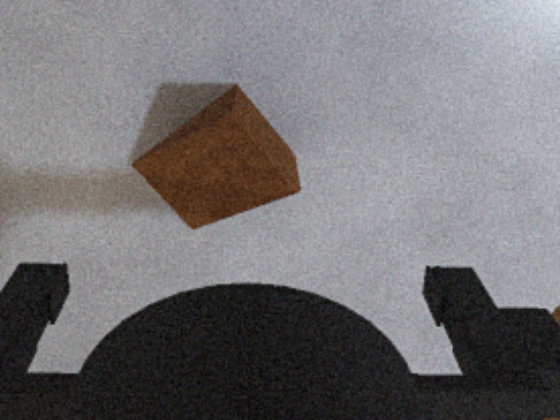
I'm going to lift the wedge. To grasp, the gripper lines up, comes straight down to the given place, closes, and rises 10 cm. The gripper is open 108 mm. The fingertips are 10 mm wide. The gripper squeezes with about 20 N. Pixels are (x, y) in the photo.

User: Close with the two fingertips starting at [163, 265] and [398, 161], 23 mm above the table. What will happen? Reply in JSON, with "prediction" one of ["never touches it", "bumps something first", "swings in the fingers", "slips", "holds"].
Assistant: {"prediction": "never touches it"}
